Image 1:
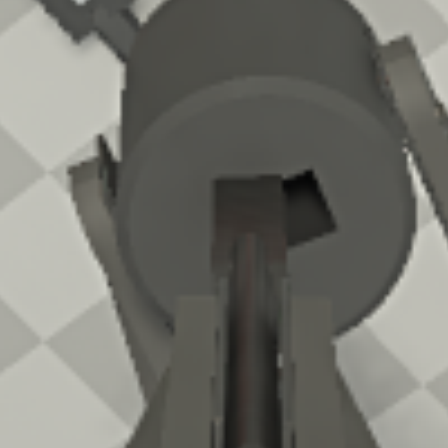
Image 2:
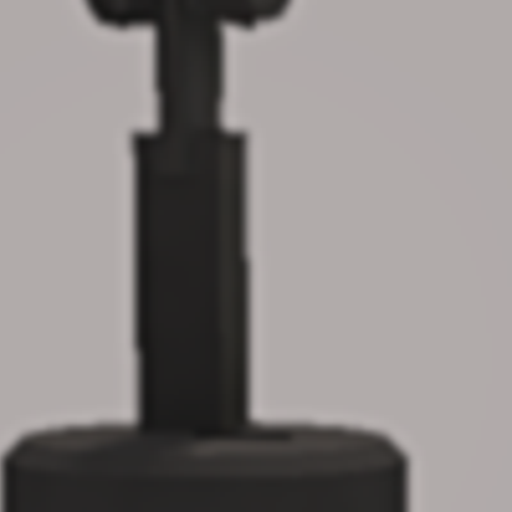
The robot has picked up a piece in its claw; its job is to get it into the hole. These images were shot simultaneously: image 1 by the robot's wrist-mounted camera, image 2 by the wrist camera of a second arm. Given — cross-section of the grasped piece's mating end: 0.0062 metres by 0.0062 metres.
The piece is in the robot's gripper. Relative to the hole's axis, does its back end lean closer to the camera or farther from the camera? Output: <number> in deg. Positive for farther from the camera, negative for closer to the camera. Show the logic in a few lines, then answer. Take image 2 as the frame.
If it were straight, the piece would be seen about 85° from end-on
It's seen about 86° from end-on
Its back end leans 86 - 85 = 1° farther from the camera, so its tip points closer to the camera
Answer: 1

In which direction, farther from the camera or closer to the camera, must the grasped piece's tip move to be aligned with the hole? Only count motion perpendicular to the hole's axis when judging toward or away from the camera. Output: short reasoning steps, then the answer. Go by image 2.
Image 2: tip at (194, 429), hole at (243, 436)
Image 1: tip at (249, 207), hole at (292, 212)
Let g be the gap along the axis, d the offset away from image 2's camera, and s the offset to the right in image 2
s ≈ -3.3 mm
In image 2 it looks 0.4 mm out along the axis: 1.0 g + 0.09 d = 0.4
In image 1 it looks -0.8 mm out along the axis: 0.39 g - 0.89 d - 0.25 s = -0.8
Solving: g = 0.2 mm, d = 1.9 mm
Answer: closer

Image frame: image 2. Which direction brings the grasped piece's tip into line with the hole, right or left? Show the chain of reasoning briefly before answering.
Tip at (194, 429), hole at (243, 436)
Gap along the axis ≈ 0.3 mm
Pushed straight in, it lands at (194, 433)
Its miss has a component of 49.0 px left
Scale that way ≈ 14.69 px/mm
Offset = 49.0 / 14.69 = 3.3 mm
Answer: right

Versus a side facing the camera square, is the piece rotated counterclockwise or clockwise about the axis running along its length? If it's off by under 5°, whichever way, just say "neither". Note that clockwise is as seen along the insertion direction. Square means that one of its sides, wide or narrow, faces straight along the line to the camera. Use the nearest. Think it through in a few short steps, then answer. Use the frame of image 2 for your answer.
Across its tip, its midline runs from (151, 429) to (237, 430)
Square to the camera, that would run from (148, 430) to (239, 429)
So it's rolled about 19° clockwise
Answer: clockwise

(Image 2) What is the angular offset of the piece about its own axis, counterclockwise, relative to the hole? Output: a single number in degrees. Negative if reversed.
-19
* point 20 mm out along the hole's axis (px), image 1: (302, 305)
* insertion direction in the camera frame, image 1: [-0.02, -0.34, 0.94]
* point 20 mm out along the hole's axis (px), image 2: (243, 139)
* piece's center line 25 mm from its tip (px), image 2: (189, 62)
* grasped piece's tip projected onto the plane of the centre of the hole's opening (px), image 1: (249, 206)
